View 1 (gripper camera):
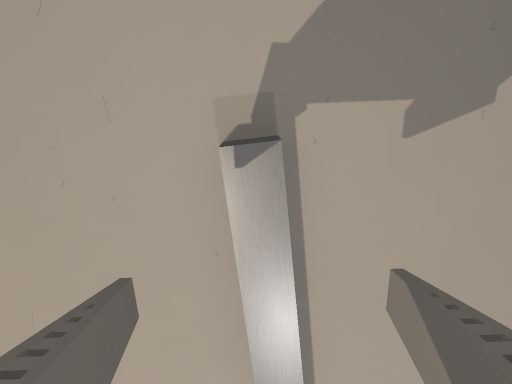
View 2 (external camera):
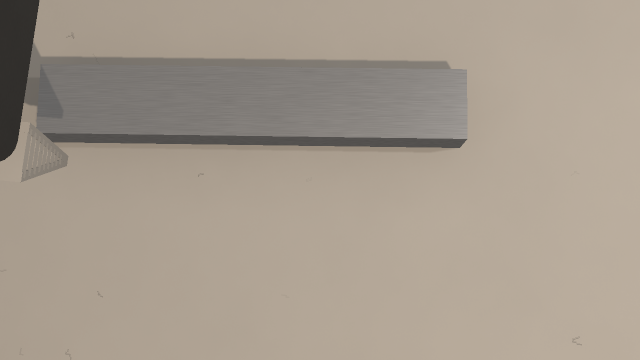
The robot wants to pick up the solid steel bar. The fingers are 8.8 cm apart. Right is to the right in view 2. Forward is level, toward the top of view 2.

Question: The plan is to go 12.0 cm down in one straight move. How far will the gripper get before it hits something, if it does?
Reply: About 10.8 cm
